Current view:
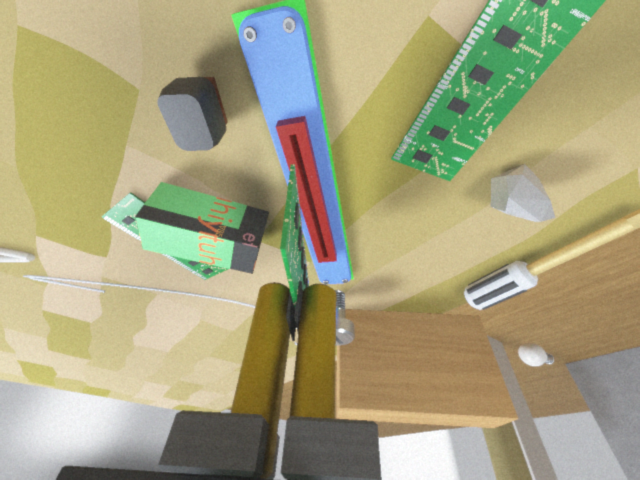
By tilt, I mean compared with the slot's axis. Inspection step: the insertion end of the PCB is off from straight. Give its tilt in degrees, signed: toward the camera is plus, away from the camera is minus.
5°

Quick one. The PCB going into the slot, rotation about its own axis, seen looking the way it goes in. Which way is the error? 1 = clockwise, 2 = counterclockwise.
1

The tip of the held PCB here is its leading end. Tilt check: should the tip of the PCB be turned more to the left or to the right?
right

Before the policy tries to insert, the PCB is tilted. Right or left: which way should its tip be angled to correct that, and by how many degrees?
Right, 3 degrees

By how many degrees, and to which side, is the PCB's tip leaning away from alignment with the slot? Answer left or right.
3 degrees, left

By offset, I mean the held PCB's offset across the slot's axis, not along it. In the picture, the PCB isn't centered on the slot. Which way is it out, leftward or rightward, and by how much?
Leftward, 3.8 mm

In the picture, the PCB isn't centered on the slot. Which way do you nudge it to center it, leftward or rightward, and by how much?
Rightward, 3.8 mm

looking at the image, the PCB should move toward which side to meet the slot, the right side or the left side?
the right side

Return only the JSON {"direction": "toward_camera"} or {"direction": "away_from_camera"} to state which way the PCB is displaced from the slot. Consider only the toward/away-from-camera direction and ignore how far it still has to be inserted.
{"direction": "toward_camera"}

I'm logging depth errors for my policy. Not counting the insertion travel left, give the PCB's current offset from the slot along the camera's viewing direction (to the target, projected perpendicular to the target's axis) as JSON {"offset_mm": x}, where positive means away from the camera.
{"offset_mm": -5.7}
